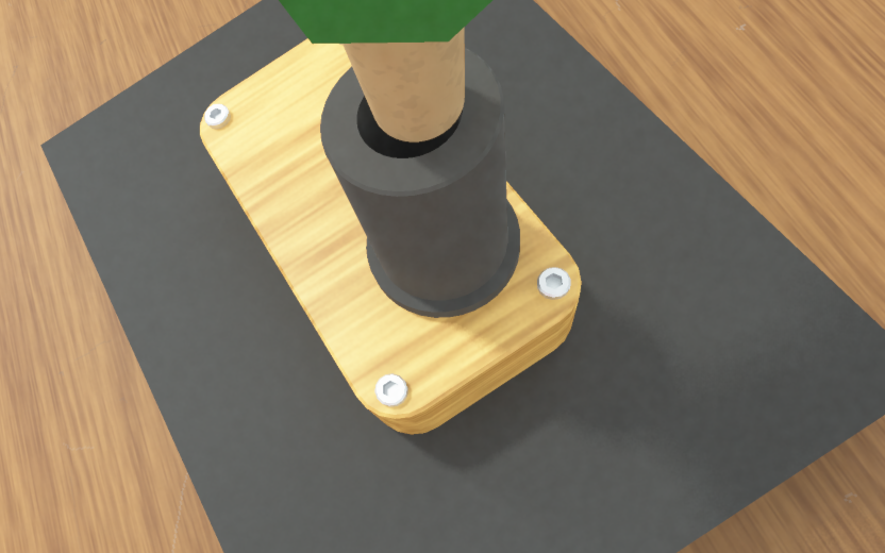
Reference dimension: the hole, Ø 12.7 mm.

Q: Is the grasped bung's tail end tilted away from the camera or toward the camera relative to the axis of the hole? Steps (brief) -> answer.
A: If it were straight, the grasped bung would be seen about 39° from end-on
It's seen about 32° from end-on
Its tail end leans 39 - 32 = 7° toward the camera, so its tip points away from the camera
Answer: Toward
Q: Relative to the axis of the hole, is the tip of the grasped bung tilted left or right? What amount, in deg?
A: 0°
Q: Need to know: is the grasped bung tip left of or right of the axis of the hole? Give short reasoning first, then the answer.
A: Tip at (417, 99), hole at (408, 112)
Gap along the axis ≈ 2.2 mm
Pushed straight in, it lands at (420, 111)
Its miss has a component of 11.4 px right
Scale that way ≈ 8.59 px/mm
Offset = 11.4 / 8.59 = 1.3 mm
Answer: Right
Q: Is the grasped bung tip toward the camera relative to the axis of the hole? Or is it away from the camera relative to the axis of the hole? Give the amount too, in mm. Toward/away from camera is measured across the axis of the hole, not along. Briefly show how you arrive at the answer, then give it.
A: Tip at (417, 99), hole at (408, 112)
Gap along the axis ≈ 2.2 mm
Pushed straight in, it lands at (420, 111)
Its miss has a component of 2.4 px toward the camera
Scale that way ≈ 6.97 px/mm
Offset = 2.4 / 6.97 = 0.3 mm
Answer: Toward, 0.3 mm
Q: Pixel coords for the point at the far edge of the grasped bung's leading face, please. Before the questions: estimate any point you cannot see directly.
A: (407, 59)
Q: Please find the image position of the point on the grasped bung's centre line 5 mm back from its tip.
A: (412, 73)
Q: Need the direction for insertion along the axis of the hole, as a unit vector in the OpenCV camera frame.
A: [0.21, 0.33, 0.92]
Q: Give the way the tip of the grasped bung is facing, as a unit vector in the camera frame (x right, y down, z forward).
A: [0.18, 0.22, 0.96]
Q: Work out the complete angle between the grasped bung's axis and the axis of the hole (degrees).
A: 7°
